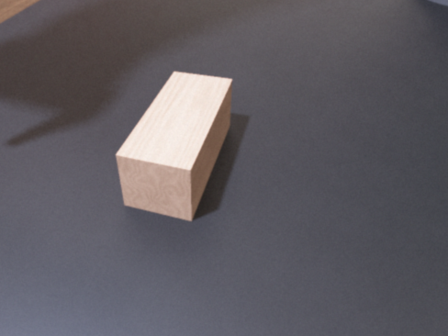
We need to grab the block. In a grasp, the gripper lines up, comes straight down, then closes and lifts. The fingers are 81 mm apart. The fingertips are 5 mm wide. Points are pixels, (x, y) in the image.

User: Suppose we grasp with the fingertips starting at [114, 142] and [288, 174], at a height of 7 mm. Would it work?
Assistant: Yes
